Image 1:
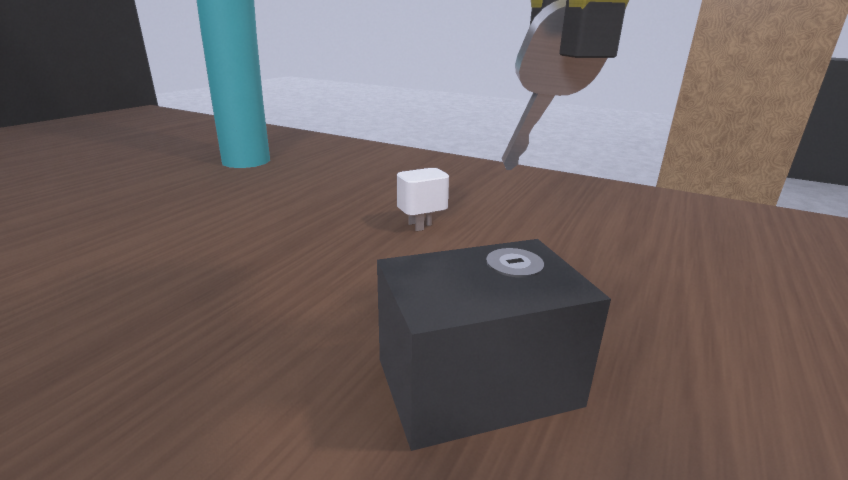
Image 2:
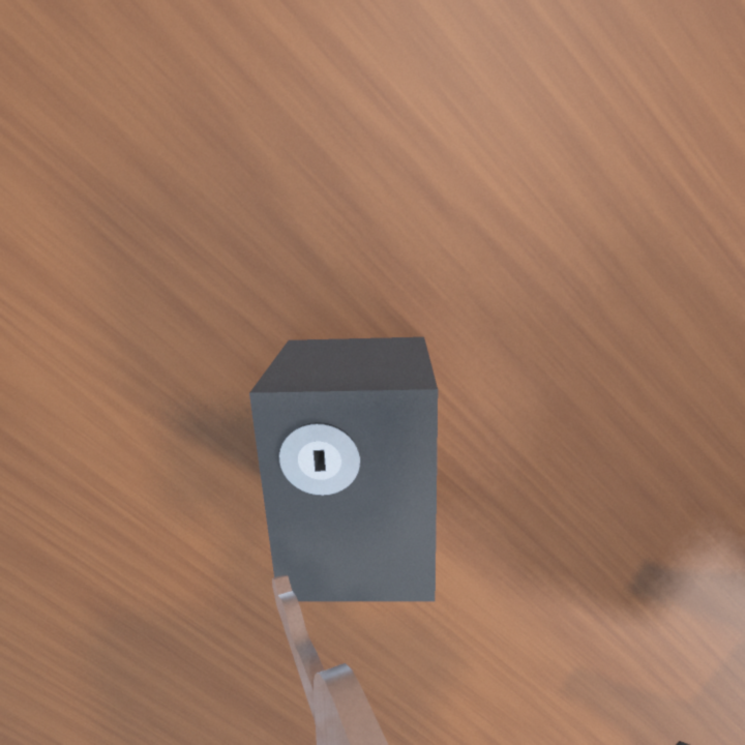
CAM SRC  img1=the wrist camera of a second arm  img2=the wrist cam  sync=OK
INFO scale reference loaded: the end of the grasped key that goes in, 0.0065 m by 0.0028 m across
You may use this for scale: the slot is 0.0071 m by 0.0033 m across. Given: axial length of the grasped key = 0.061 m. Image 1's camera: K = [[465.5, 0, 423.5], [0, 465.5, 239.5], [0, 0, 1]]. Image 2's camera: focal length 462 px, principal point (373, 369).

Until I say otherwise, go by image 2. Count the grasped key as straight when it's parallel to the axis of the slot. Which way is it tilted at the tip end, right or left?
left
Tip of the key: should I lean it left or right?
Right.
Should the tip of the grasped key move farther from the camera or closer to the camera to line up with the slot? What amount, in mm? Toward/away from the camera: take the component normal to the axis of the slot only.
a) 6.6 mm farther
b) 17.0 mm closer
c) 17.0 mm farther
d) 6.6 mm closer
d
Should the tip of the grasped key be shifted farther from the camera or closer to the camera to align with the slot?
Closer
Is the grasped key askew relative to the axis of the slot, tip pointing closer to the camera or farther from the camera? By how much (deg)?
15 deg farther
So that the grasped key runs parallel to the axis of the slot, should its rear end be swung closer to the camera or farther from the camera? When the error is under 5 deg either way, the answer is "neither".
Farther
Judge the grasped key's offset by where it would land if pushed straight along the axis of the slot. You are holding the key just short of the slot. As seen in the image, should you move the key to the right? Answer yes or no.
Yes
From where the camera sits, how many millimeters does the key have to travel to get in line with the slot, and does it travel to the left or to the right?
1.6 mm, to the right
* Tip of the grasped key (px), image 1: (507, 167)
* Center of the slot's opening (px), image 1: (515, 260)
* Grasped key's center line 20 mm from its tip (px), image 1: (529, 123)
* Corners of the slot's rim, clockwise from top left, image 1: (505, 260), (520, 257), (524, 261), (509, 263)
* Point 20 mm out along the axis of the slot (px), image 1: (520, 215)
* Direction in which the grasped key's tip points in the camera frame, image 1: [-0.24, 0.63, 0.73]
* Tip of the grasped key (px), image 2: (278, 580)
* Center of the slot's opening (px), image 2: (319, 460)
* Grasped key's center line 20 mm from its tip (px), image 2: (304, 650)
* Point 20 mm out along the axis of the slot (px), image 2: (307, 503)
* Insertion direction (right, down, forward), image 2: [0.03, -0.34, 0.94]
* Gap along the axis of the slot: 38.7 mm
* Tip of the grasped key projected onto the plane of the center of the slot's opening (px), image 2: (308, 478)
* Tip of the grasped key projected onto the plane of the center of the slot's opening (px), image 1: (498, 258)
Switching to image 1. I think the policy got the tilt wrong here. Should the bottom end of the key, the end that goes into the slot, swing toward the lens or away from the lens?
toward
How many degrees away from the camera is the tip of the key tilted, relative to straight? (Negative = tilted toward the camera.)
20°
